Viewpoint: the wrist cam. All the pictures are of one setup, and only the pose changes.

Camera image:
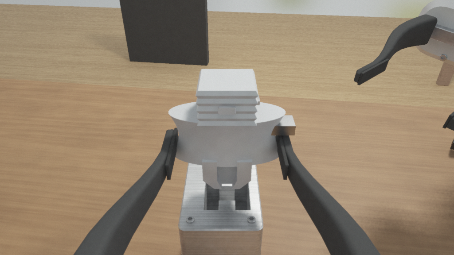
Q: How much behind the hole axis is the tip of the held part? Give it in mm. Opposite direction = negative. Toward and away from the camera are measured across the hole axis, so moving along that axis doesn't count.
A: 0.0

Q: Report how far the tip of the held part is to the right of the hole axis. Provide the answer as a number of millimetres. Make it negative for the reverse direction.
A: 0.0

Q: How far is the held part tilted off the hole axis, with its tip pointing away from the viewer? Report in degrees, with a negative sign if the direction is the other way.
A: 0.0

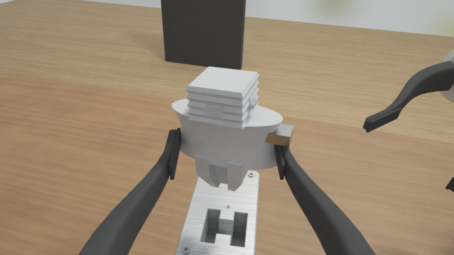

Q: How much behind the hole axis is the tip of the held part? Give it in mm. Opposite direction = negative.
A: 3.4

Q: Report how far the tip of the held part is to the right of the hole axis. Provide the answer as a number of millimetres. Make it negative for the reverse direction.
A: 0.1

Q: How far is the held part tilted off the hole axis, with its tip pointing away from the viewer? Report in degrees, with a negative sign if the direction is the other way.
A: -0.3

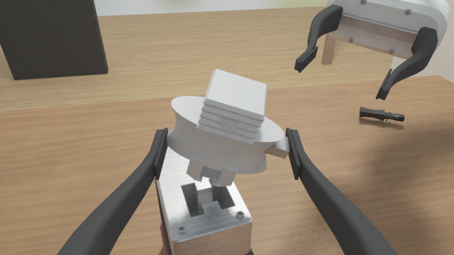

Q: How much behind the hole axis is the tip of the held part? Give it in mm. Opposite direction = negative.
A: 4.1

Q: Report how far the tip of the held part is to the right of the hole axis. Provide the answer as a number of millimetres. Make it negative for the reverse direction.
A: 1.1

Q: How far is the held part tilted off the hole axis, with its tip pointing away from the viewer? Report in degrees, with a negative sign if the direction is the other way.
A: 11.7

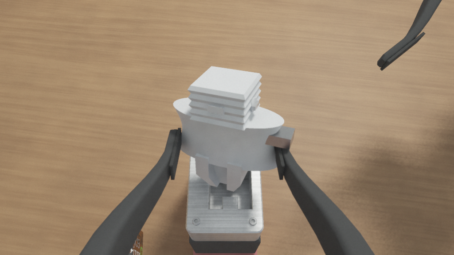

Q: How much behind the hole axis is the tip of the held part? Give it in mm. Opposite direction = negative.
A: -0.4

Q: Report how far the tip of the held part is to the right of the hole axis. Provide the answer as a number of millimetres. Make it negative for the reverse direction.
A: -2.0

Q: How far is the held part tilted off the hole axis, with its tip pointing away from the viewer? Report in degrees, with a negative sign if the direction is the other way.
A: -28.1

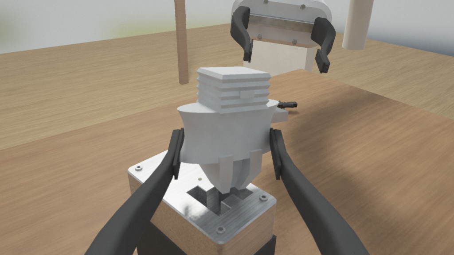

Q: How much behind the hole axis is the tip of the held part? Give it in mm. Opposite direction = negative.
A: 0.1

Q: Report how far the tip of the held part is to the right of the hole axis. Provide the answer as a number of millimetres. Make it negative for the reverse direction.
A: 3.8

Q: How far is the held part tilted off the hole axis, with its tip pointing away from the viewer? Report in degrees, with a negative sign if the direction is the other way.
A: -10.8

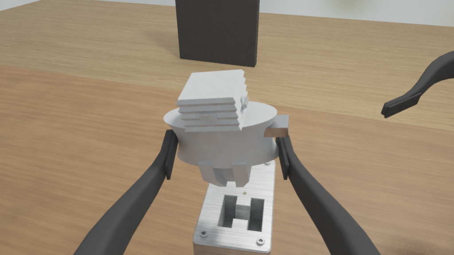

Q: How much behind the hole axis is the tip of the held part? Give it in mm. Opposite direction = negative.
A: 0.5

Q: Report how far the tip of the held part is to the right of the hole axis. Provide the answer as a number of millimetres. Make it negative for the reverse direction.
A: -5.1

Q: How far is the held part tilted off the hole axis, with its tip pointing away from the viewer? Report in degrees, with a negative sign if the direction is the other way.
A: 5.1

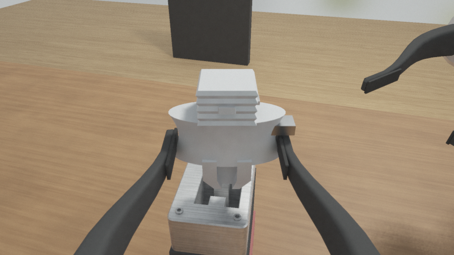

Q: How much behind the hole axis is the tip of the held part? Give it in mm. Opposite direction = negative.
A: -5.0

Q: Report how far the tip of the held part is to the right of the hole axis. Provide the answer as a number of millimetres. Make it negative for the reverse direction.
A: 3.9

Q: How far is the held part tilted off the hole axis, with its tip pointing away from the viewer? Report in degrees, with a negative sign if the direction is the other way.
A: 0.0

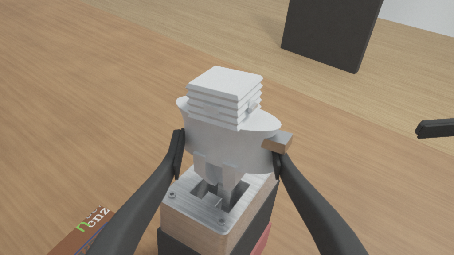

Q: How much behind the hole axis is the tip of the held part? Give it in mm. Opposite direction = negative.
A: -0.9

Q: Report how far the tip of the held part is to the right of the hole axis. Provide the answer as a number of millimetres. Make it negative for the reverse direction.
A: 2.2

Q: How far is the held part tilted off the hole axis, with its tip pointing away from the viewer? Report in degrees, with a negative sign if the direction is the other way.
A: -2.3
